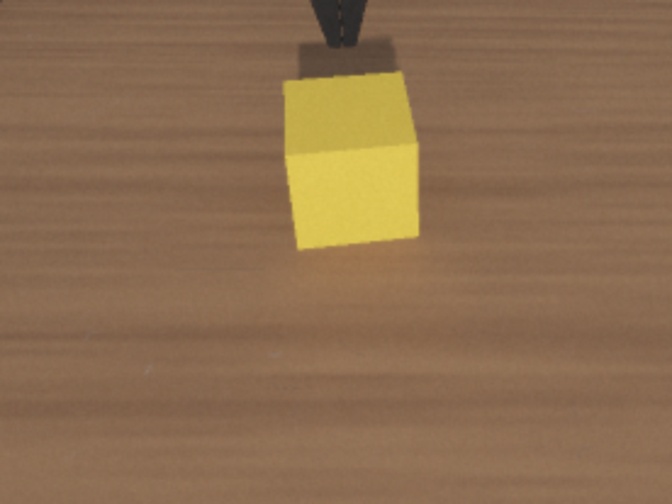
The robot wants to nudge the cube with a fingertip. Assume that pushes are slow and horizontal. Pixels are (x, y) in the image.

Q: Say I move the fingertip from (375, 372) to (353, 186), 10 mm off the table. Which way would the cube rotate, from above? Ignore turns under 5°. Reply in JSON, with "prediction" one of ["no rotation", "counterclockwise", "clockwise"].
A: {"prediction": "no rotation"}
